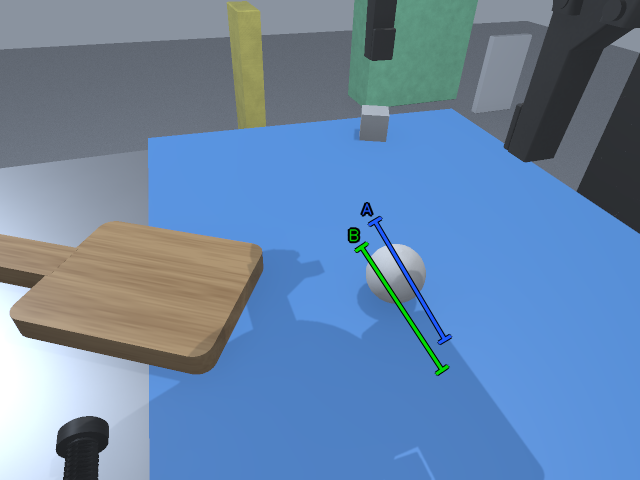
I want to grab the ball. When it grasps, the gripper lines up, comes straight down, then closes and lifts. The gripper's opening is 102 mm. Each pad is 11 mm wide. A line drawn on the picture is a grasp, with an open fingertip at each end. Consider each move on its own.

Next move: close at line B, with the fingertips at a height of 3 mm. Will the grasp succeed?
Yes

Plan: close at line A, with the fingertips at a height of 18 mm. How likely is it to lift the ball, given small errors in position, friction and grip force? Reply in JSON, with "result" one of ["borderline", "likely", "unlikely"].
{"result": "likely"}
